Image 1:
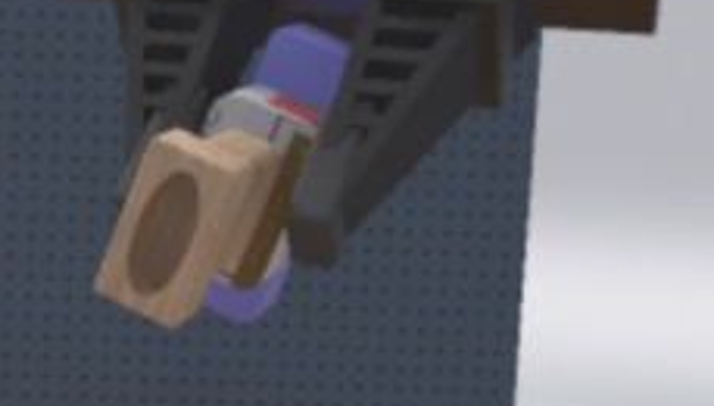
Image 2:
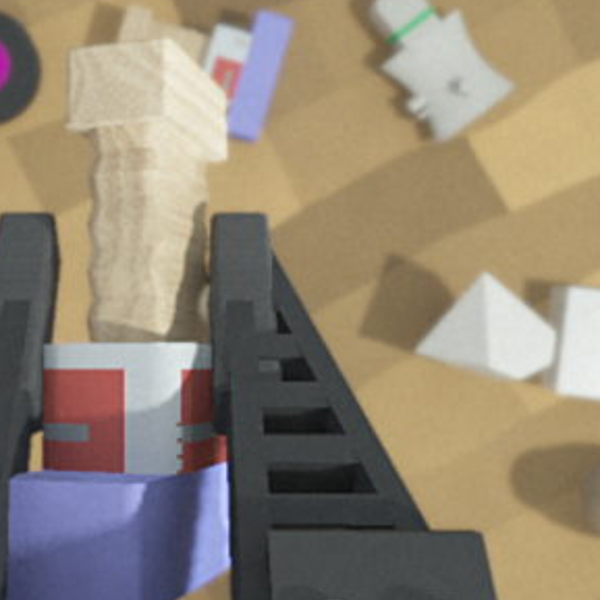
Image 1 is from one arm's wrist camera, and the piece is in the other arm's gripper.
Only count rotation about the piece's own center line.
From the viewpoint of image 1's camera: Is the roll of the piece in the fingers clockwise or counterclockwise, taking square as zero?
Clockwise
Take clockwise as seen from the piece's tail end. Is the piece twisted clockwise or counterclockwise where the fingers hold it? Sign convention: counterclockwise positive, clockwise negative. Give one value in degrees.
+18.8
